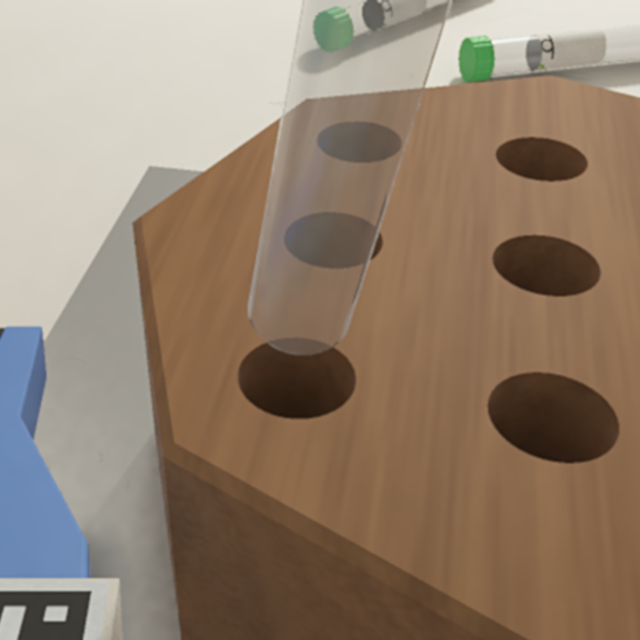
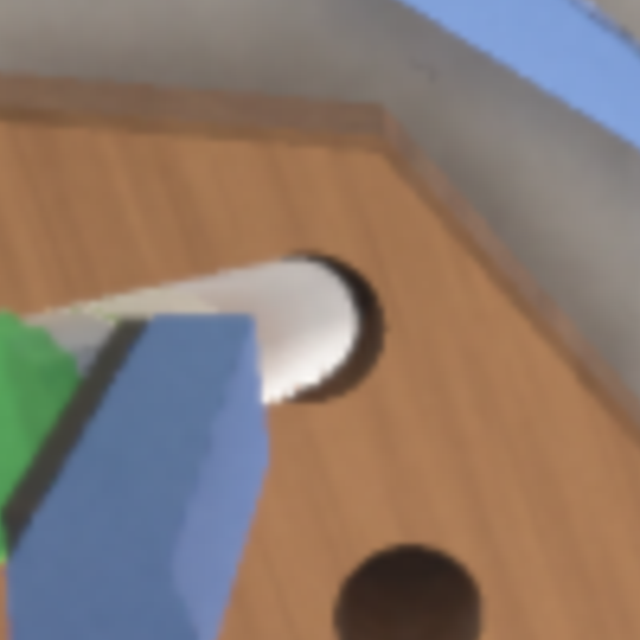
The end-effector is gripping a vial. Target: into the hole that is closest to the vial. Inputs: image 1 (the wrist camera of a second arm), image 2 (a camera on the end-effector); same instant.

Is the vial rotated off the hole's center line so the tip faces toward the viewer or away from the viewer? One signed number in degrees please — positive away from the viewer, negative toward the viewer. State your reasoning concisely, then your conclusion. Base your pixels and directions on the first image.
If it were straight, the vial would be seen about 50° from end-on
It's seen about 42° from end-on
Its rear end leans 50 - 42 = 8° toward the viewer, so its tip points away from the viewer
Answer: 8
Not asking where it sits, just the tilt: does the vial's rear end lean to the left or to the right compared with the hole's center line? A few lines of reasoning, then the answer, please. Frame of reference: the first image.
Tip at [297, 319]
30 mm back along its center line: [349, 105]
If it were straight, that would be at [307, 77]
The difference has a component of 43.0 px to the right
At about 10.87 px/mm, that's 43.0 / 10.87 = 4.0 mm
Its rear end leans asin(4.0 / 30) = 8° that way, so its tip points to the left
Answer: right
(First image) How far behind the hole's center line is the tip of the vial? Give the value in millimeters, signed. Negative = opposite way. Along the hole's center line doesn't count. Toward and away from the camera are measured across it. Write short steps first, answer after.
Tip at [297, 319], hole at [296, 376]
Gap along the axis ≈ 11.9 mm
Pushed straight in, it lands at [294, 391]
Its miss has a component of 15.3 px toward the viewer
Scale that way ≈ 5.51 px/mm
Offset = 15.3 / 5.51 = 2.8 mm
Answer: -2.8
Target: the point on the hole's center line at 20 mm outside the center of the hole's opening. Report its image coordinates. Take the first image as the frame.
[302, 248]
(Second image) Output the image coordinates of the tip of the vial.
[293, 321]
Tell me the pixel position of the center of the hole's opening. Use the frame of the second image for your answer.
[308, 328]
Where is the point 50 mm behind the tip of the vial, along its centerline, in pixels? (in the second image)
[146, 372]
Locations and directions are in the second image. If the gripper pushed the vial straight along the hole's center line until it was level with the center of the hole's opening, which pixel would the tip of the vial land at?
[296, 302]
